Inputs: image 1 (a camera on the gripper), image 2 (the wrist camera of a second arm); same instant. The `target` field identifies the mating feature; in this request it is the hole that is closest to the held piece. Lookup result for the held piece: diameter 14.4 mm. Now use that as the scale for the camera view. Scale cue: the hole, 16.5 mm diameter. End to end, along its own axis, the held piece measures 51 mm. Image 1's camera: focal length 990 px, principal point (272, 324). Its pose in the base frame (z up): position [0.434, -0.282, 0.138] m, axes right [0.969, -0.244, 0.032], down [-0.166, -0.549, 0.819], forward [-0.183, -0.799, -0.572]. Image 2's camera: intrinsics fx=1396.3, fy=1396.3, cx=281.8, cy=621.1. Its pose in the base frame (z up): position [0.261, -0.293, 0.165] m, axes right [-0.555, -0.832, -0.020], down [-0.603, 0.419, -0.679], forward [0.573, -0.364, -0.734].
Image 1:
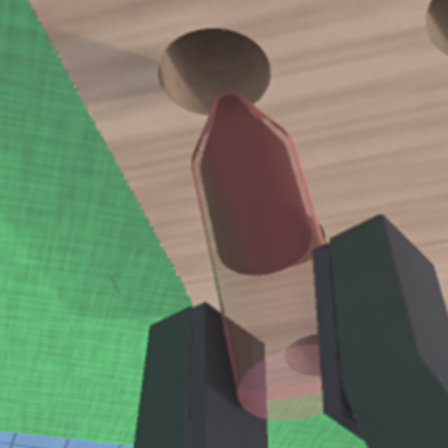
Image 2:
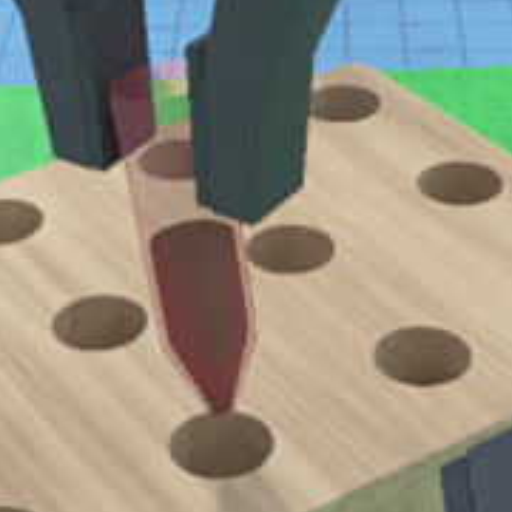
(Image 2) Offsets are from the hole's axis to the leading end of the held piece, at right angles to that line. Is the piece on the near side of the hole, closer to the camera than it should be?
No
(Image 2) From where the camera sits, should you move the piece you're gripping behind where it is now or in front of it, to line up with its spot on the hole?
In front
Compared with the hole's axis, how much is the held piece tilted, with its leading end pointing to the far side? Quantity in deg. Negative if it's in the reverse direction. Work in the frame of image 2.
-8
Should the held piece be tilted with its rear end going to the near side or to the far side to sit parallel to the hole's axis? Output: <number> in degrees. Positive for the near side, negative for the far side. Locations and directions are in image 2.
+8
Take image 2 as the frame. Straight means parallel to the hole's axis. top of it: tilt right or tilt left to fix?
right
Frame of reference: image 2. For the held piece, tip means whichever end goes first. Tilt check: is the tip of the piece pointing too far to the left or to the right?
right
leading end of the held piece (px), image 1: (227, 99)
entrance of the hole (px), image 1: (214, 74)
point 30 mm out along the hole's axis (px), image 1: (214, 232)
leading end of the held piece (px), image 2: (222, 413)
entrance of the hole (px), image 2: (221, 443)
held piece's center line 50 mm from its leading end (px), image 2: (164, 85)
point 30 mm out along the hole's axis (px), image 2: (210, 277)
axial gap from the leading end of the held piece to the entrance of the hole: 4.2 mm
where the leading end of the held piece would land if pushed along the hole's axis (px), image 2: (224, 435)
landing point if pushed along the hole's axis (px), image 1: (227, 79)
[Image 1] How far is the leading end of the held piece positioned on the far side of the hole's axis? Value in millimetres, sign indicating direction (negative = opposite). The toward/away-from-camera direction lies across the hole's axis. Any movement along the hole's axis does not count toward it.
+1.0
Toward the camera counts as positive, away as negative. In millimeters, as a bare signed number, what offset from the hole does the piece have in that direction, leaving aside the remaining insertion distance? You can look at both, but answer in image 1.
-1.0
